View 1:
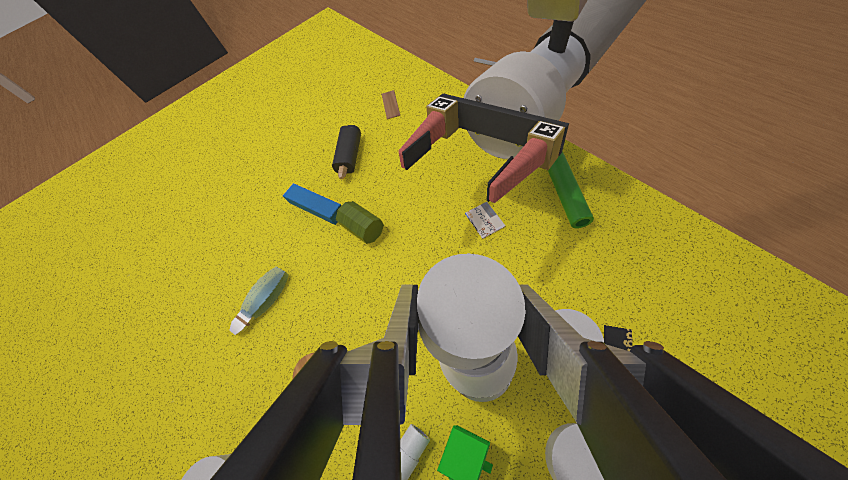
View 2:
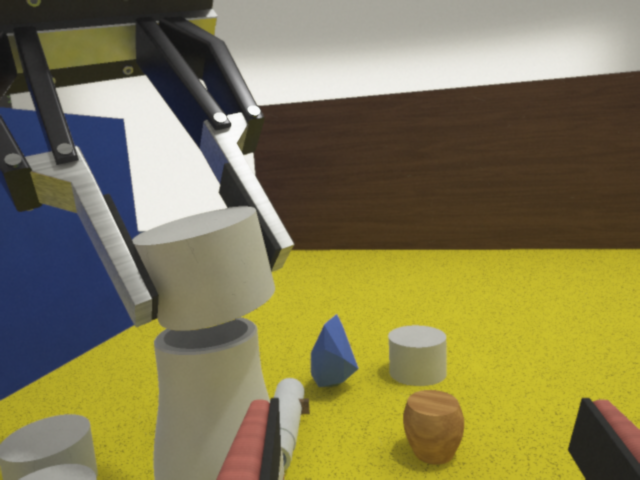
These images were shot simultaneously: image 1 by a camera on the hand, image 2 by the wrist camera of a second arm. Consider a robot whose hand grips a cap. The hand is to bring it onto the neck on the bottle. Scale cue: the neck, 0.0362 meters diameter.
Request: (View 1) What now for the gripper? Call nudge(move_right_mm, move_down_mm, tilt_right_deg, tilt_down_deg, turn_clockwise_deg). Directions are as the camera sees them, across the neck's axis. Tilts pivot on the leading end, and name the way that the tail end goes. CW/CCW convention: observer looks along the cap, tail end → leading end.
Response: nudge(3.8, 4.3, -10, 0, 0)
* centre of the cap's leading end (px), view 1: [463, 321]
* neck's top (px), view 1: [473, 336]
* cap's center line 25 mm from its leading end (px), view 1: [469, 305]
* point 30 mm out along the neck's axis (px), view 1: [469, 320]
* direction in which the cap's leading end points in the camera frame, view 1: [0.00, 0.48, 0.88]
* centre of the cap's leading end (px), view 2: [217, 302]
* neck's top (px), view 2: [206, 332]
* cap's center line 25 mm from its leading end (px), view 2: [198, 235]
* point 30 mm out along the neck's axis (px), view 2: [197, 250]
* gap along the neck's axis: 11.3 mm
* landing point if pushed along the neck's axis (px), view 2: [221, 332]
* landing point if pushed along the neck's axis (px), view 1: [464, 327]

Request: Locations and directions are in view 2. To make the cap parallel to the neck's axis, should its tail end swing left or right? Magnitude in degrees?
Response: right, 9.6°
